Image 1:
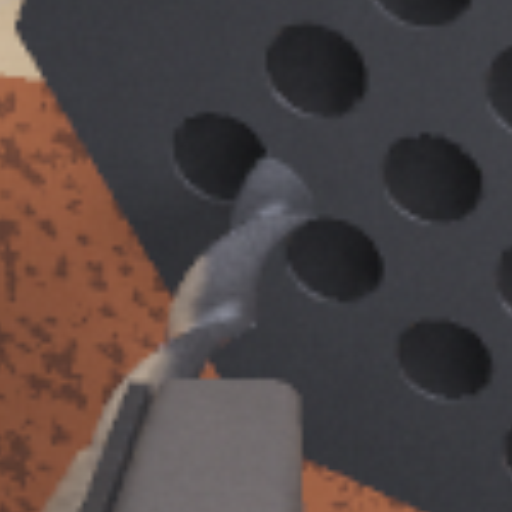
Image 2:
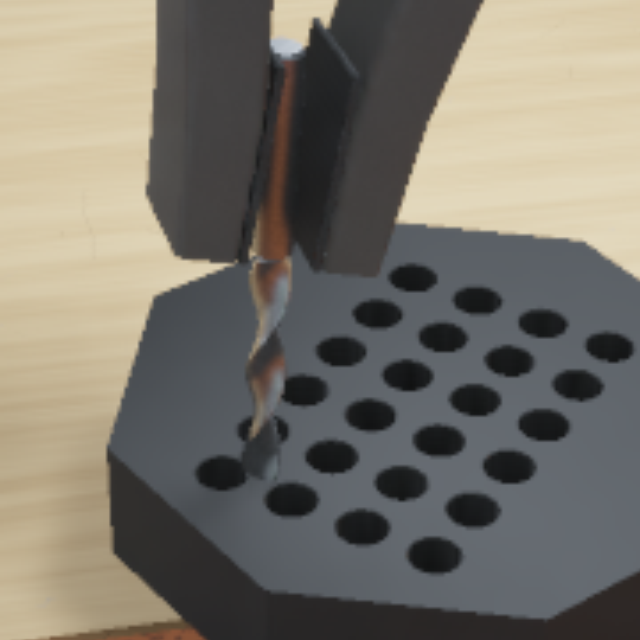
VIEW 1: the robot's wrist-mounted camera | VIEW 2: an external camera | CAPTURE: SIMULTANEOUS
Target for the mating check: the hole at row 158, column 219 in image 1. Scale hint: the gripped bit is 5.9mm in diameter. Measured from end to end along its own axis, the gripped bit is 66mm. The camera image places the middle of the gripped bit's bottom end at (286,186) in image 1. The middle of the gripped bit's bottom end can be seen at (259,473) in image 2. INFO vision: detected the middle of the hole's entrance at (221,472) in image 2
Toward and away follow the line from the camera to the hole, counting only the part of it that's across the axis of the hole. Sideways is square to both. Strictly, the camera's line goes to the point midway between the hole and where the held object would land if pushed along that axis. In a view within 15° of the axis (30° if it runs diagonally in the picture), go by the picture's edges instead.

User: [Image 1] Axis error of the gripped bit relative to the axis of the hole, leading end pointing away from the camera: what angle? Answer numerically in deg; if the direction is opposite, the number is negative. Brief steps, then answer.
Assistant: If it were straight, the gripped bit would be seen about 38° from end-on
It's seen about 34° from end-on
Its rear end leans 38 - 34 = 4° toward the camera, so its leading end points away from the camera
So: 4

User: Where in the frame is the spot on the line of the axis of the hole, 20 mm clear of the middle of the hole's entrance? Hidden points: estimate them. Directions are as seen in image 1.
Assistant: (113,309)

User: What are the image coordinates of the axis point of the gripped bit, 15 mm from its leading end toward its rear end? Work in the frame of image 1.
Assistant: (226,290)

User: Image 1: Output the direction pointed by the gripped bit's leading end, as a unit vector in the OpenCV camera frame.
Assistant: [0.14, -0.47, 0.87]

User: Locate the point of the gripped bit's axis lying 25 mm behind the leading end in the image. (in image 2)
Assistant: (268,325)

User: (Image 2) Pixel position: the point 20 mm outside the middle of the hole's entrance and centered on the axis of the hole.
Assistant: (220,360)

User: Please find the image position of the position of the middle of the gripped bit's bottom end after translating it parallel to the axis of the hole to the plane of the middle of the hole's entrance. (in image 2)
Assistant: (259,474)

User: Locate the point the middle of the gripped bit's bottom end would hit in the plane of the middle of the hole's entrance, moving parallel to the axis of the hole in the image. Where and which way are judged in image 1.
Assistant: (288,184)

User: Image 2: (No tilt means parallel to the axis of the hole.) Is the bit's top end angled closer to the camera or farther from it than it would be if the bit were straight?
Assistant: It's angled farther from the camera.

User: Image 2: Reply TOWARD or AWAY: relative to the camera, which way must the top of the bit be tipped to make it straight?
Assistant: TOWARD
